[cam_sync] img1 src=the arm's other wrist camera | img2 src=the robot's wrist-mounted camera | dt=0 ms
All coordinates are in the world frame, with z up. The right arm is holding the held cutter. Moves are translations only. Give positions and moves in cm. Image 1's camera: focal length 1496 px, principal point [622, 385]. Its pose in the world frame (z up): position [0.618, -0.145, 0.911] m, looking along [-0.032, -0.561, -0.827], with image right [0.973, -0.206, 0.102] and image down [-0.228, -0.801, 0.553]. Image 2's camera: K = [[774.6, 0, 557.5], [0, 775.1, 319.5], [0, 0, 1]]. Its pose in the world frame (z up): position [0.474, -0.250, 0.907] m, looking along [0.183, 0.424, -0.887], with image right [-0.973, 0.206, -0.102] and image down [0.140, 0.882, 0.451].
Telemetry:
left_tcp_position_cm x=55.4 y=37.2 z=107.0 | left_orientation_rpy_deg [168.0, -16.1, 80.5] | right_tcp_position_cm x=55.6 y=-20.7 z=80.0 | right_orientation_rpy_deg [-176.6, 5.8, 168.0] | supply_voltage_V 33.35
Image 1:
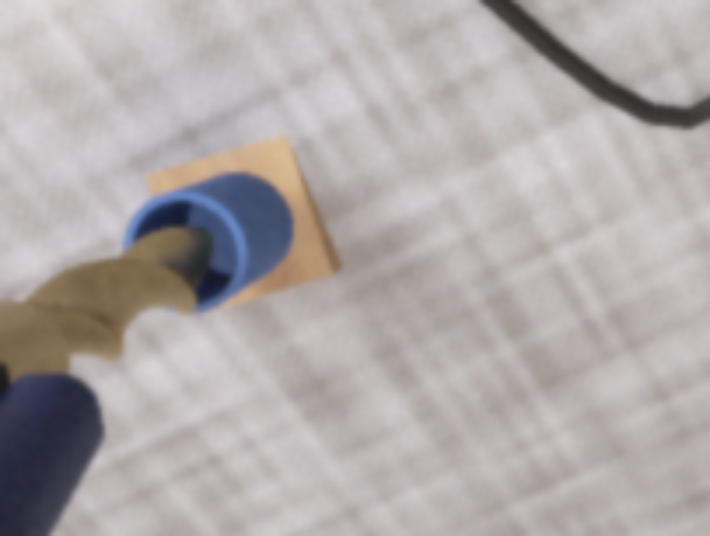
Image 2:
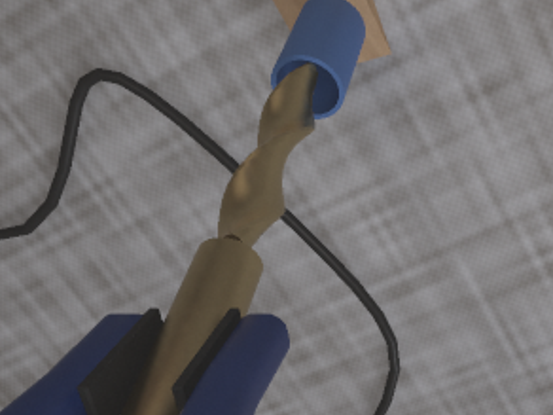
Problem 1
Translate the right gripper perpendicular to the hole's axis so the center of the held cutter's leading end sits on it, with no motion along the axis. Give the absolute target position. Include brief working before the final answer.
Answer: Now at x=55.6 y=-20.7 z=80.0
Move by x=0.0 y=0.2 z=-0.1
x: 55.6 + 0.0 = 55.6
y: -20.7 + 0.2 = -20.5
z: 80.0 - 0.1 = 79.9
So: x=55.6 y=-20.5 z=79.9
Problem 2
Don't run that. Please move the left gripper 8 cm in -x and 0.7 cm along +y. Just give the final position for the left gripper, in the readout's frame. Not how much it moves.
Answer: x=47.4 y=37.9 z=107.0
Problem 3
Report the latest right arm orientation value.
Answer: [-176.6, 5.8, 168.0]
